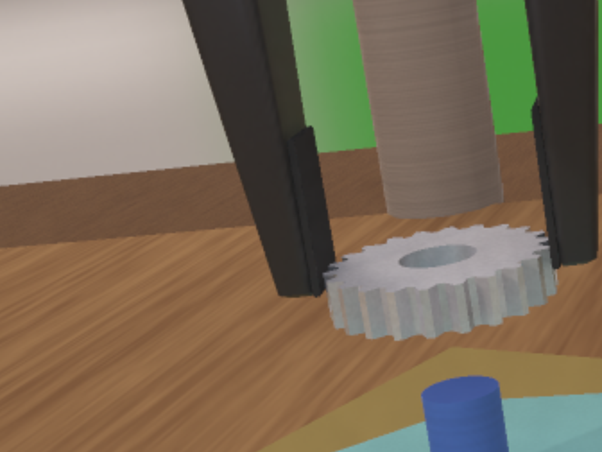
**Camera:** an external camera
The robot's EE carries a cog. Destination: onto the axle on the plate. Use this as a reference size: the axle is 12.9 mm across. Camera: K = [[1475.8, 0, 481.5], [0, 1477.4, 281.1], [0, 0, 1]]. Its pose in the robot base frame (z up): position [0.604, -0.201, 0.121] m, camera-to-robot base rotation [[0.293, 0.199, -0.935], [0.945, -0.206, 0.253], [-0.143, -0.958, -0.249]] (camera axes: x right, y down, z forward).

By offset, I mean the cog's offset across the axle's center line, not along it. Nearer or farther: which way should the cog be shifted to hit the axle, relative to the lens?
Nearer
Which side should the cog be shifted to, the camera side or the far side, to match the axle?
The camera side, 10 mm.
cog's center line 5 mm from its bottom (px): (440, 273)
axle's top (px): (460, 389)
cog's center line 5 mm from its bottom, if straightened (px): (440, 272)
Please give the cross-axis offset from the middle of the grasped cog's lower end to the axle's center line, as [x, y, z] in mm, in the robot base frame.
[10.2, -2.2, 0.0]
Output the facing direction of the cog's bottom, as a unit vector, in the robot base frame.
[-0.02, 0.01, -1.00]
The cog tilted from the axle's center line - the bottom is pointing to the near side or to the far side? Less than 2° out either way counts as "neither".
neither
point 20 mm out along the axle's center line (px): (441, 272)
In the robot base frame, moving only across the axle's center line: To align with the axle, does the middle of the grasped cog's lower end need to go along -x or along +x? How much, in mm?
10 mm +x
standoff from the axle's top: 12 mm
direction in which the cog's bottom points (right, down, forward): [0.15, 0.95, 0.27]
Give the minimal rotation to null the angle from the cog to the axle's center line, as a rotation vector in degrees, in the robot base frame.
[-1, -1, 0]
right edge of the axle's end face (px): (498, 383)
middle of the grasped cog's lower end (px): (444, 301)
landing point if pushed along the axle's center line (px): (455, 370)
